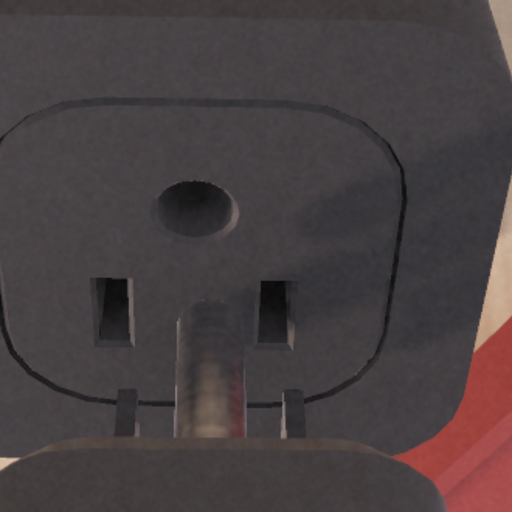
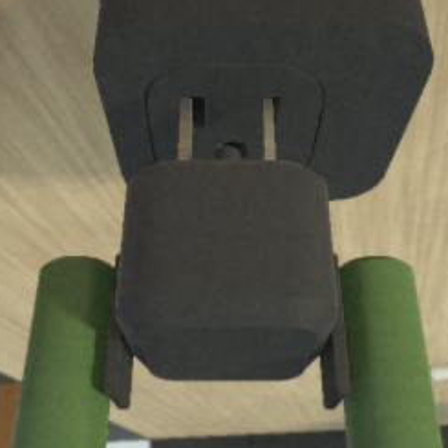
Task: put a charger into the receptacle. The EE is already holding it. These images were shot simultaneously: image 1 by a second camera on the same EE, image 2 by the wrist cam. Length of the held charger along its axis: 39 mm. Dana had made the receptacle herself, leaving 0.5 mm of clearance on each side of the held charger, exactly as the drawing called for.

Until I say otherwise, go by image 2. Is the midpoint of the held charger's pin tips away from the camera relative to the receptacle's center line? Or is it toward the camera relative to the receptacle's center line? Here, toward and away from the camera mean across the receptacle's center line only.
Toward
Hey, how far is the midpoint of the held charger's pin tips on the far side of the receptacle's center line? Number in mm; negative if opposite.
-6
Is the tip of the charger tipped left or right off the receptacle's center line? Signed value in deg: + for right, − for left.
0.4
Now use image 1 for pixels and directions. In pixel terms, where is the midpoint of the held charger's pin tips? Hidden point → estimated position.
(210, 369)
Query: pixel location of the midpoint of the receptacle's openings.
(194, 269)
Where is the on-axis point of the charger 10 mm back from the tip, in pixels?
(210, 485)
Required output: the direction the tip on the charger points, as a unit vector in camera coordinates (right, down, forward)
[0.01, -0.60, 0.80]
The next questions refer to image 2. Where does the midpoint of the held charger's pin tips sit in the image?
(226, 130)
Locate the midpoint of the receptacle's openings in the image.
(233, 132)
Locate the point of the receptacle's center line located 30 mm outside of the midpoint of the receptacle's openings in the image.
(236, 284)
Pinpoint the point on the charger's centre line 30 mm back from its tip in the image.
(226, 295)
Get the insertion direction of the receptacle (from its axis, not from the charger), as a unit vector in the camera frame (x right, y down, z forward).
[-0.01, -0.90, 0.44]
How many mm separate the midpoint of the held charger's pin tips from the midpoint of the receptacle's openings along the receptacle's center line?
5 mm
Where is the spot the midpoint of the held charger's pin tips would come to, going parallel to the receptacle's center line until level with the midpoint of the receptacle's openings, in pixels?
(226, 109)
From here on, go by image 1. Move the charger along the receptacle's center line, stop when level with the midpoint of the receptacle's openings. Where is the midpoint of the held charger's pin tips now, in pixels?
(211, 323)
